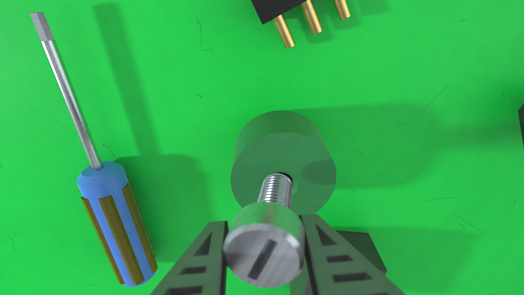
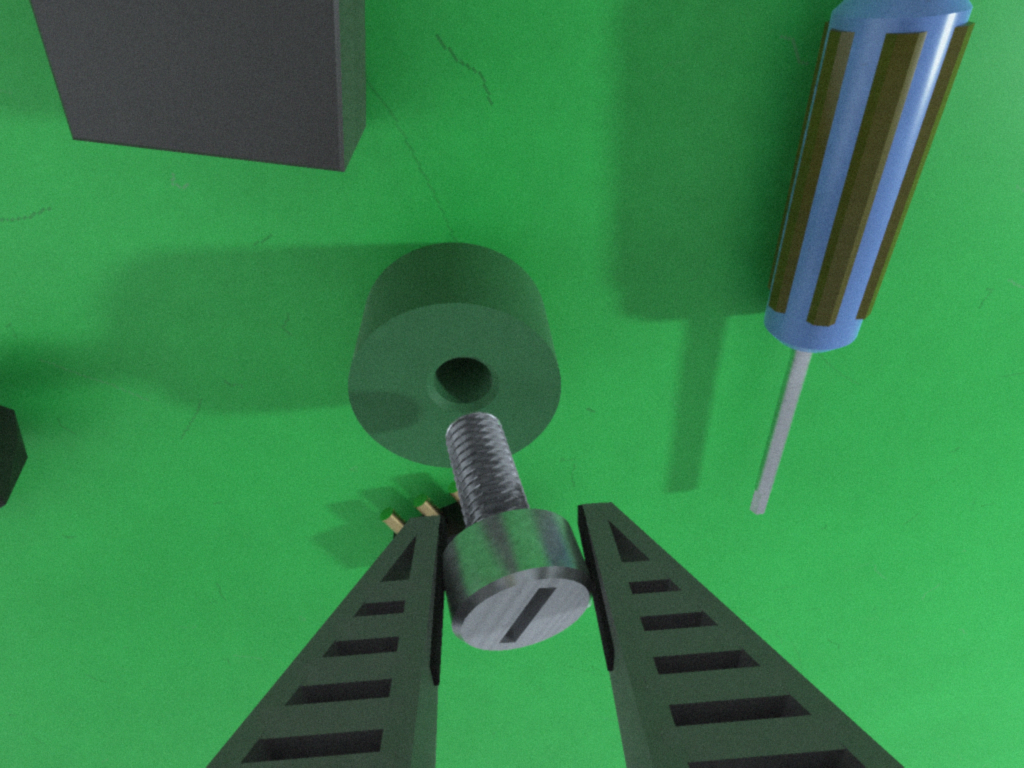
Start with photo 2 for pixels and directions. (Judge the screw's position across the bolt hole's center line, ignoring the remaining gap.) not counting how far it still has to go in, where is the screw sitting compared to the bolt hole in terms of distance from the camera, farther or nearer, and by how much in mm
farther, 5.6 mm
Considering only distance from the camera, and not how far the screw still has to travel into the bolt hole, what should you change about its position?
Move it closer to the camera
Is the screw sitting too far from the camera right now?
Yes
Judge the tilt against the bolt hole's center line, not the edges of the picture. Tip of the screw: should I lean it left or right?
Right.
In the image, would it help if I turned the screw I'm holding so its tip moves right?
Yes
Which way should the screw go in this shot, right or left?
It should go left.
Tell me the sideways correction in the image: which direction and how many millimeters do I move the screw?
Left, 1.8 mm
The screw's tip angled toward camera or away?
toward
